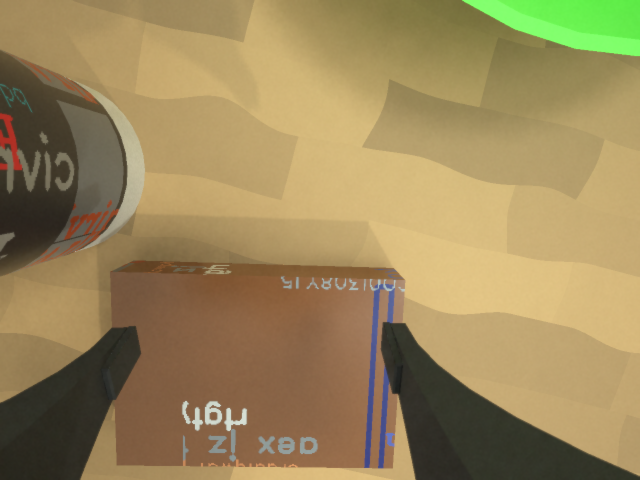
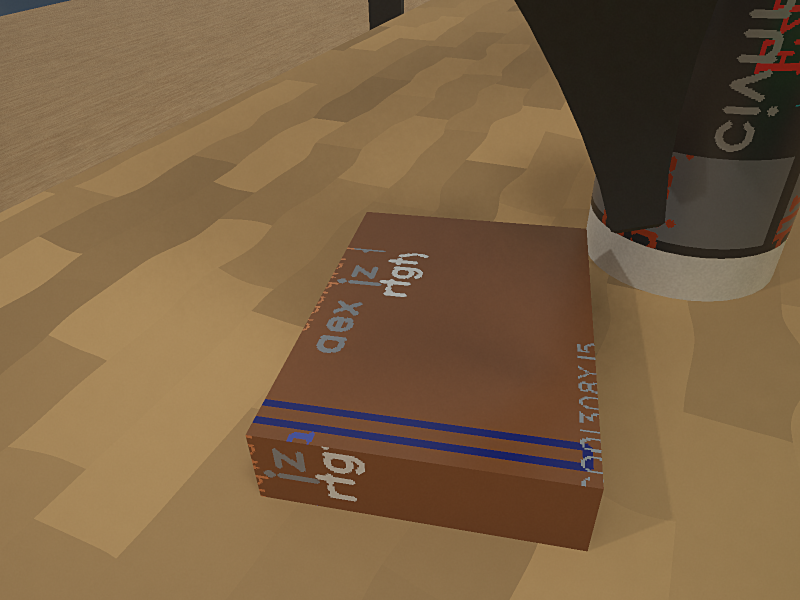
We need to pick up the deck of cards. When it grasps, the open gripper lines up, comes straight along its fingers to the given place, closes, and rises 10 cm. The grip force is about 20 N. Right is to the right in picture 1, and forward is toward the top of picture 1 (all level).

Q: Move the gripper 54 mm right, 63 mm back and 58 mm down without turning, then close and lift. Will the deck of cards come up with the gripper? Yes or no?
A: No
